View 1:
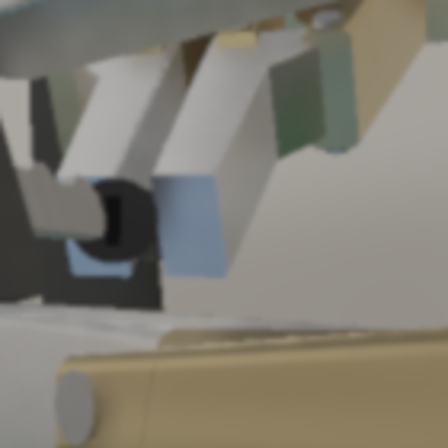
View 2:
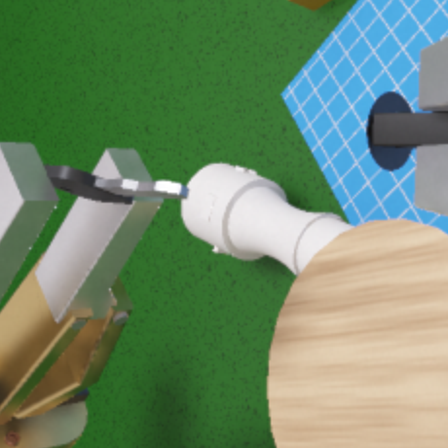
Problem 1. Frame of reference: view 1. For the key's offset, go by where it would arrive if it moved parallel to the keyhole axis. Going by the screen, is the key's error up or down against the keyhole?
The error is down on the screen.

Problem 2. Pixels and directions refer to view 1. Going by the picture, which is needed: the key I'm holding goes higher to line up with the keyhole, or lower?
higher

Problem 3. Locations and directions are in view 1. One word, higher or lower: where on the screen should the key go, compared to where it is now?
higher

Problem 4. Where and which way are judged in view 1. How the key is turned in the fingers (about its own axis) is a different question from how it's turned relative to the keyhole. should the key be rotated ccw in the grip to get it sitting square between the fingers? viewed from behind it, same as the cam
no

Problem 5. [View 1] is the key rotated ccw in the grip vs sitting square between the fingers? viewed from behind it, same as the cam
yes

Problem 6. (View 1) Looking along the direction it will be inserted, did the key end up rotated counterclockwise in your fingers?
Yes

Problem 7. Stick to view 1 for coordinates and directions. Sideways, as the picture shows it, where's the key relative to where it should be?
Too far right

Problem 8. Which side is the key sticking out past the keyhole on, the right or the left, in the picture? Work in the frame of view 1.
right

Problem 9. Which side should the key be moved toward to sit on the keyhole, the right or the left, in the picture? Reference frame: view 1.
left

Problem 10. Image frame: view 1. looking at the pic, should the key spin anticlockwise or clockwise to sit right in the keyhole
clockwise

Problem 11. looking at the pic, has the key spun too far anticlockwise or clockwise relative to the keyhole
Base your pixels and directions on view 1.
anticlockwise

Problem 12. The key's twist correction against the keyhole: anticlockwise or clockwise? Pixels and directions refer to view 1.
The twist correction is clockwise.
